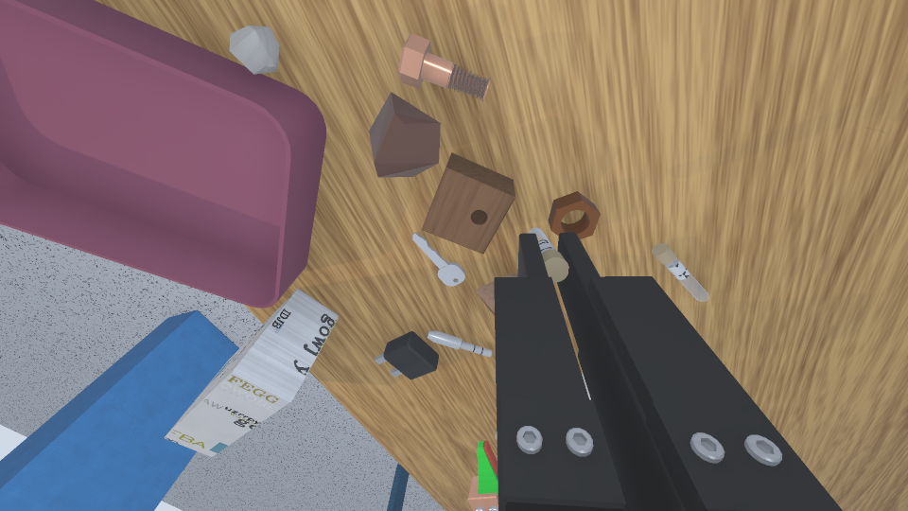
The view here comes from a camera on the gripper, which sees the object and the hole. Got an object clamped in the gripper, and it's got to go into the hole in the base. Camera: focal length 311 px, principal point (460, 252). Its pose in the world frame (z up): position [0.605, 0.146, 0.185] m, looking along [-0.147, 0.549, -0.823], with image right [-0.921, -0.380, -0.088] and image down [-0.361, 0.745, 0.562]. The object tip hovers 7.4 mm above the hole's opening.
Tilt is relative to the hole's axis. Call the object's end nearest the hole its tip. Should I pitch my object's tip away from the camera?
No.

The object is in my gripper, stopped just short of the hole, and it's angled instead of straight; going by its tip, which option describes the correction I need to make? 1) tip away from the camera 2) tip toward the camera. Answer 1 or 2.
2

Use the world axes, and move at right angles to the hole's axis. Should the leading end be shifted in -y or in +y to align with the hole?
+y

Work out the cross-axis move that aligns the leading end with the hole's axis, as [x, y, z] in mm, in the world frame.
[31.1, 7.3, 0.0]

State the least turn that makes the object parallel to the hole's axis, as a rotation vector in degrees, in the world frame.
[-16, -8, 0]

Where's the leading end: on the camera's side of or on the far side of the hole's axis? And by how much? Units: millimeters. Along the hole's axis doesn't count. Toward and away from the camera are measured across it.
Far side, 9 mm

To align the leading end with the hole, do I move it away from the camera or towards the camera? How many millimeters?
Towards, 9 mm

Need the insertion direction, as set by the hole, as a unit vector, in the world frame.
[0.00, 0.00, -1.00]
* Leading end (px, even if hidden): (535, 234)
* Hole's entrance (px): (479, 217)
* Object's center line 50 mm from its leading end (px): (551, 263)
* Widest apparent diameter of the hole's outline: 17 px
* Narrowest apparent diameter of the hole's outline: 15 px
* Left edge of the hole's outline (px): (470, 218)
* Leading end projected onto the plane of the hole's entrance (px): (534, 228)
